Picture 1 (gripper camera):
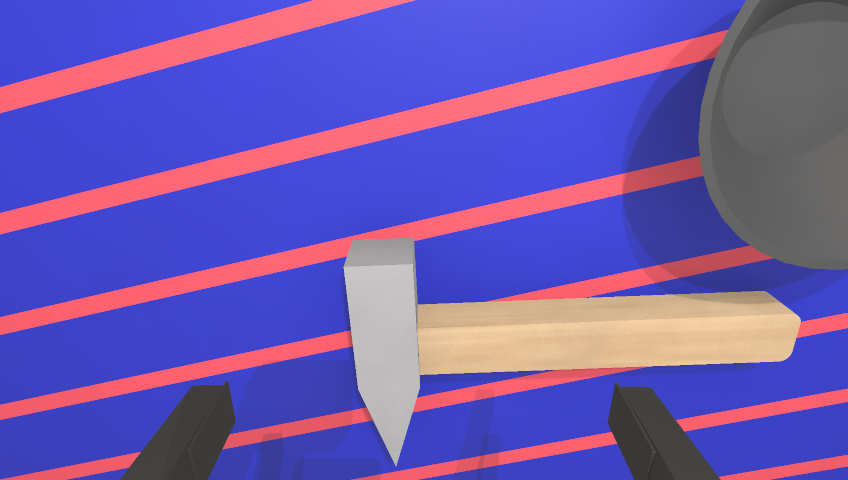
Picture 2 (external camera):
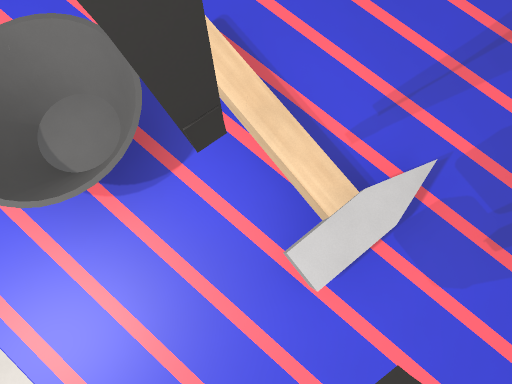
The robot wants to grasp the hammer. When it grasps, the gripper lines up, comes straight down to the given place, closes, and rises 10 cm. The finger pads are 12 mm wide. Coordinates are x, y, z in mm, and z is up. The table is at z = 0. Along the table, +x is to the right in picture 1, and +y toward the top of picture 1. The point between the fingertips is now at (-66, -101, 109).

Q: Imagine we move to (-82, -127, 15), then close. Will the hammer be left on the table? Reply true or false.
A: false

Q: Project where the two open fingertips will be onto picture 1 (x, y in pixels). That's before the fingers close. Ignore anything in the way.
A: (281, 299) and (486, 300)

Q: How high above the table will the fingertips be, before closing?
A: 15 mm

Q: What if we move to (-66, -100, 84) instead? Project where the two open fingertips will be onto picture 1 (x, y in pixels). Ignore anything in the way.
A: (264, 337) and (579, 339)

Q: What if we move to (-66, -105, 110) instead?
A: (233, 418) and (610, 420)

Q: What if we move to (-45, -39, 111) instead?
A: (293, 128) and (782, 131)

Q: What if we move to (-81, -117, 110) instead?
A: (178, 456) and (540, 457)

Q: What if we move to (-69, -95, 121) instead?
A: (189, 416) and (617, 417)

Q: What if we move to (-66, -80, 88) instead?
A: (249, 277) and (594, 278)

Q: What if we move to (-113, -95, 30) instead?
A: (179, 243) and (413, 244)
